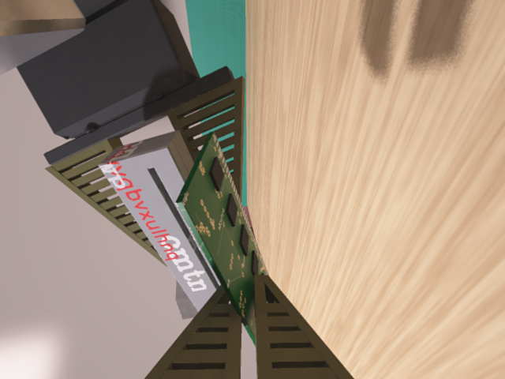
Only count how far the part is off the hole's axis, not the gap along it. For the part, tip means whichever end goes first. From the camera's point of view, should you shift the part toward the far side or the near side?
The far side

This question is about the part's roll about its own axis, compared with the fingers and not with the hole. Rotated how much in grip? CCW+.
+16°

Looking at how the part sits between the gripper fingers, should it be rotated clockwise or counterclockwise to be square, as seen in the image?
Clockwise

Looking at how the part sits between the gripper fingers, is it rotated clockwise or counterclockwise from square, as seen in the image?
Counterclockwise

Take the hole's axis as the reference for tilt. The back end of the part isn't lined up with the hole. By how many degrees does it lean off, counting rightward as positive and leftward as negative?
-3°

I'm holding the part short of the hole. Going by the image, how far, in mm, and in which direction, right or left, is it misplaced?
21.6 mm, right

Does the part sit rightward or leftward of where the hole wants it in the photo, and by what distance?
Rightward, 21.6 mm
